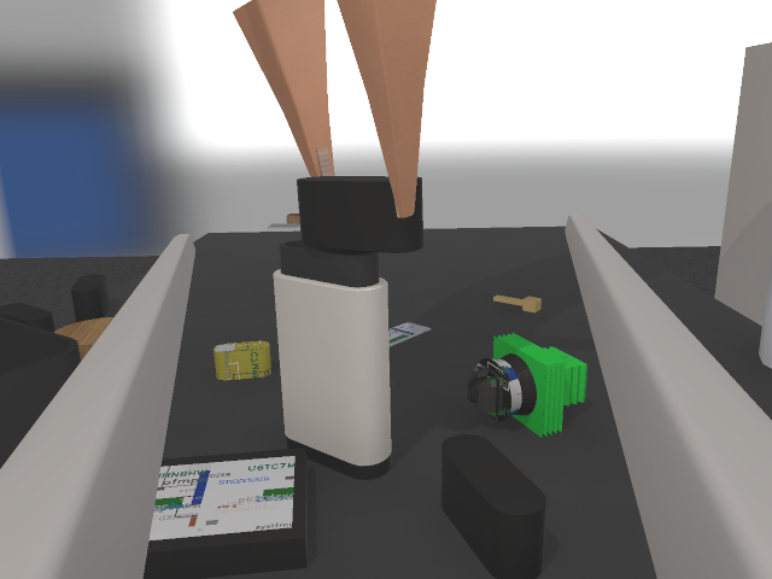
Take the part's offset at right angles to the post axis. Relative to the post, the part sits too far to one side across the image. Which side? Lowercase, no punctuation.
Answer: right
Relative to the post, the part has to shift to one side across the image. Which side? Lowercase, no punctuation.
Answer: left
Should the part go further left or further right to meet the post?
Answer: left
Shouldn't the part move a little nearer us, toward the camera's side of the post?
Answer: No
